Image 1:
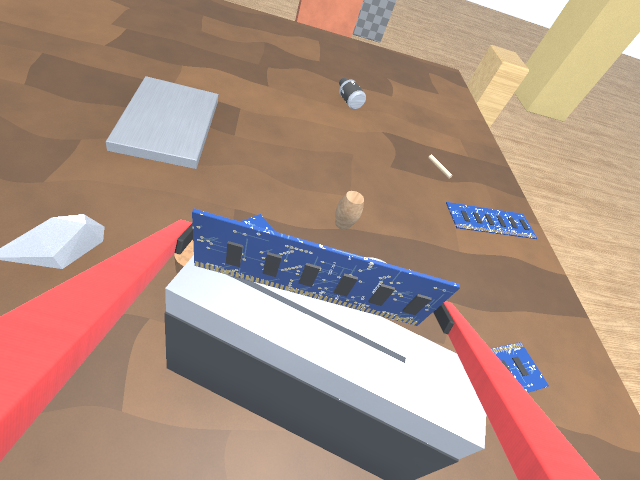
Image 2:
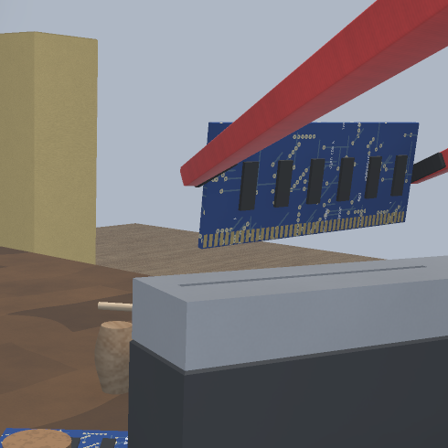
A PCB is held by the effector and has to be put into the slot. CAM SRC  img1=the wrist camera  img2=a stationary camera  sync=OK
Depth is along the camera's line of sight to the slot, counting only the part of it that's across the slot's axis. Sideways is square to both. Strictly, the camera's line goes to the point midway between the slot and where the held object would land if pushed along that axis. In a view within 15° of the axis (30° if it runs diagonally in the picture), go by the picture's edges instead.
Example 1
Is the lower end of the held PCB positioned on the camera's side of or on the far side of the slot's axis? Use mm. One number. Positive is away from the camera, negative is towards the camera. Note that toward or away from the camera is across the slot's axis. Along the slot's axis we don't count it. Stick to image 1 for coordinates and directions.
-1.5
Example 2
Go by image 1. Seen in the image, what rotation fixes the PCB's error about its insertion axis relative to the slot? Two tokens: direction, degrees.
clockwise 13
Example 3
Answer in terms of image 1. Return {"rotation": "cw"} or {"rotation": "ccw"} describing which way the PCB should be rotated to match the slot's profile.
{"rotation": "cw"}
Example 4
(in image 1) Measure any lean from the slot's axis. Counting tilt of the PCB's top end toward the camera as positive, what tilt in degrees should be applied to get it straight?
-6°
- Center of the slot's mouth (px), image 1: (306, 311)
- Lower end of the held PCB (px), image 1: (309, 295)
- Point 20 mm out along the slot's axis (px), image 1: (318, 285)
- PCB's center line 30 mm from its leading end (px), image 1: (327, 256)
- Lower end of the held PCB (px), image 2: (313, 233)
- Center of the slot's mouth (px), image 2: (313, 275)
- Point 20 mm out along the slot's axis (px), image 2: (316, 211)
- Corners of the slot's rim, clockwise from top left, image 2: (181, 284), (419, 265), (425, 267), (185, 286)
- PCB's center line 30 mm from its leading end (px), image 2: (325, 136)
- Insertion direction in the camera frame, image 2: [-0.03, 0.99, 0.14]
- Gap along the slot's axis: 13.4 mm
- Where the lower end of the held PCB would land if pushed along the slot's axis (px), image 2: (311, 276)
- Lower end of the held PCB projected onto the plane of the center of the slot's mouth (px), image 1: (301, 311)
